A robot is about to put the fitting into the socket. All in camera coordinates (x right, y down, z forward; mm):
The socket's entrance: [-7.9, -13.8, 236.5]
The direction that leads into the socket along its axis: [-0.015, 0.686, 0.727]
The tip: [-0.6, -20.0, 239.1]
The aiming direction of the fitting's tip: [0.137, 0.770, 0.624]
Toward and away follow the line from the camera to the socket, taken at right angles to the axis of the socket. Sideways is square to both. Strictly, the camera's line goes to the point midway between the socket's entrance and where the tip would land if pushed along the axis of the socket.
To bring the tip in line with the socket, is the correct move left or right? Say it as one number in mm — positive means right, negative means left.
-7.4

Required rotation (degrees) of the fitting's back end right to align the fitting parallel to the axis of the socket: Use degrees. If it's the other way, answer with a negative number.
9

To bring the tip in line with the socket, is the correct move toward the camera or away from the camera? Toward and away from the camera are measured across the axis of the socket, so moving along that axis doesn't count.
toward

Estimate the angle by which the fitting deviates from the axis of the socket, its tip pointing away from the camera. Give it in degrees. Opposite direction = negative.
-8
